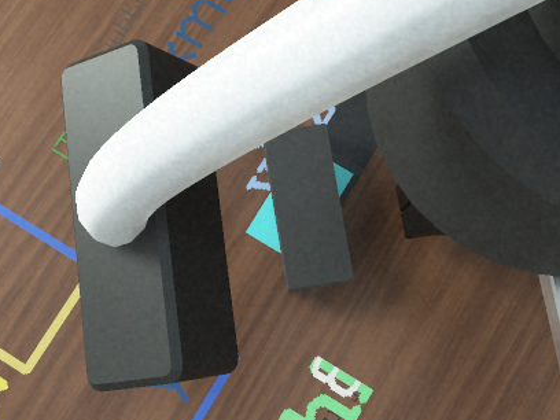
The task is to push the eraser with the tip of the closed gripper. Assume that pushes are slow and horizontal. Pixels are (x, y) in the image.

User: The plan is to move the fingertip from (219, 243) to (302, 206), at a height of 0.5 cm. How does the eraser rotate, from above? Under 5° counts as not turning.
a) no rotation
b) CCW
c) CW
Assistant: a

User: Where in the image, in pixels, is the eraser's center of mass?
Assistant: (306, 207)

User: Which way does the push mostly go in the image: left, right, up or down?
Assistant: right
